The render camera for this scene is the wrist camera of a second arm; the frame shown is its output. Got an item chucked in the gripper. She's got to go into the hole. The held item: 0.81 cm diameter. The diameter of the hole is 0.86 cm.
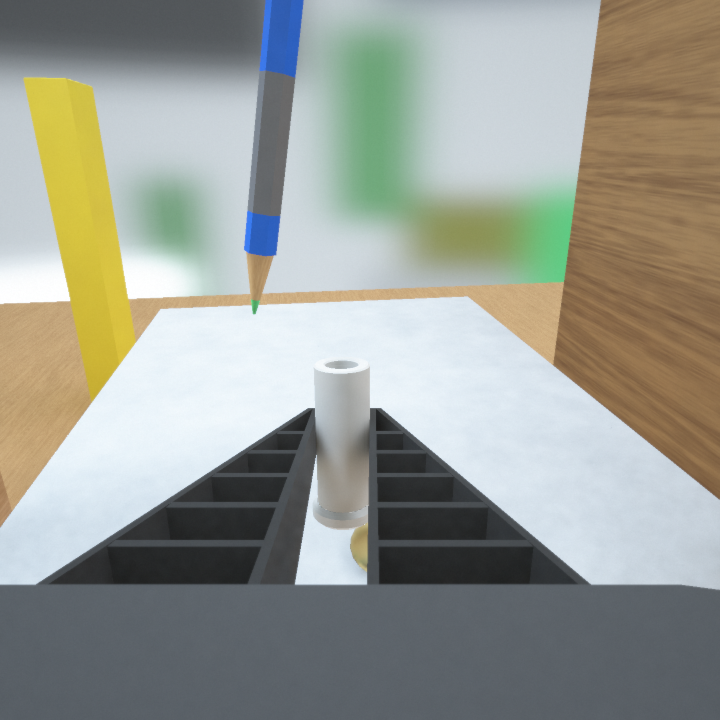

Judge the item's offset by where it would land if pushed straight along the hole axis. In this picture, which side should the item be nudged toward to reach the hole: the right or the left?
It should be nudged toward the right.
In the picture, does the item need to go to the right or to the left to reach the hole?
It needs to go to the right.
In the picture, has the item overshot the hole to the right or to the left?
It has overshot to the left.
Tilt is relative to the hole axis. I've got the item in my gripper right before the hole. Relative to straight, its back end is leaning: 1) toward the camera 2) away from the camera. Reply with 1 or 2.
1
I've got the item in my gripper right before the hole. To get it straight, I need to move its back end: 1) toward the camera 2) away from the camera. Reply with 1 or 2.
2
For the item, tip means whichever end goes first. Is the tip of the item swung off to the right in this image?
No.
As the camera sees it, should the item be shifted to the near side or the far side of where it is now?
the near side
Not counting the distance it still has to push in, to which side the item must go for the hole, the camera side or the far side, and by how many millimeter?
To the camera side, 9.4 mm.
